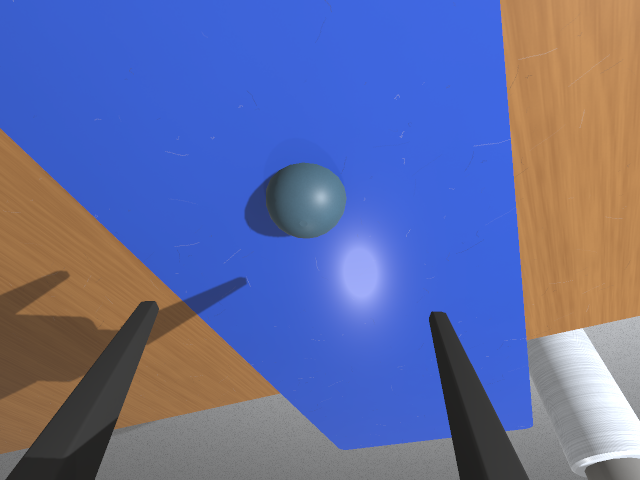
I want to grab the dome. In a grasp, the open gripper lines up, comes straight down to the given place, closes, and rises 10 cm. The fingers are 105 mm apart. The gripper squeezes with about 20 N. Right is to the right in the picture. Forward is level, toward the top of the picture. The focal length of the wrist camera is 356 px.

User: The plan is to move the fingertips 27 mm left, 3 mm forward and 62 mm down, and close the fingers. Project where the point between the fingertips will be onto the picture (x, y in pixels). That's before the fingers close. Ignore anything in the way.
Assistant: (249, 206)

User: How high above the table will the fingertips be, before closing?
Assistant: 14 mm

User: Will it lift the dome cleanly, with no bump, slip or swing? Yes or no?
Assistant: No

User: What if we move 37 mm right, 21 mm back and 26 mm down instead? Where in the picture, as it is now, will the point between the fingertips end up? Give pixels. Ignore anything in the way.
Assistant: (378, 293)

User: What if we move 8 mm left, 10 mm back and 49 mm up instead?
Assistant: (253, 461)

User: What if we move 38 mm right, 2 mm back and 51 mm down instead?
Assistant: (378, 229)

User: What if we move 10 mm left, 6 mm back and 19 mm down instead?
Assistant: (275, 283)

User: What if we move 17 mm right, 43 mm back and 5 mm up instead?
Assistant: (334, 378)

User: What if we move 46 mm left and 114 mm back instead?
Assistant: (226, 425)

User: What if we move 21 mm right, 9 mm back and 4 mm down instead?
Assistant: (345, 316)

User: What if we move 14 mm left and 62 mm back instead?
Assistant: (272, 385)
